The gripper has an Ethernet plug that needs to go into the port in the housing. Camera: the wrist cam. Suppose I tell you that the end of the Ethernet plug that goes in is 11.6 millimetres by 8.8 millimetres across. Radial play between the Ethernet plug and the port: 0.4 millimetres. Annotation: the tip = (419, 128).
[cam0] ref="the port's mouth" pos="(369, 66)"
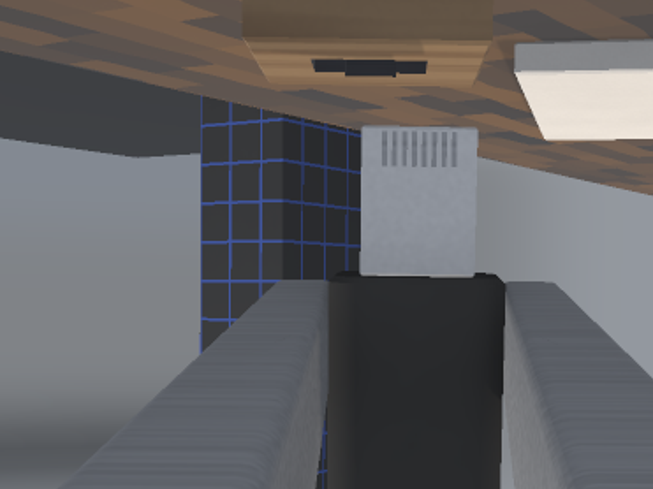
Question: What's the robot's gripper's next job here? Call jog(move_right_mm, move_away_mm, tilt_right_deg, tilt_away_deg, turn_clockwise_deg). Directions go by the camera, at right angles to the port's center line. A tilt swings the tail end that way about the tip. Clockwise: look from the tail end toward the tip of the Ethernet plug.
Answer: jog(-5.3, 7.2, 0, -4, 1)
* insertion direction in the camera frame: [0.01, -1.00, -0.05]
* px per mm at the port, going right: 9.2
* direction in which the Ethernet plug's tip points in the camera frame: [0.02, -0.99, -0.12]
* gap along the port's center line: 0.8 cm
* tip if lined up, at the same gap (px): (369, 137)
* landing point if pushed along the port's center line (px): (420, 53)
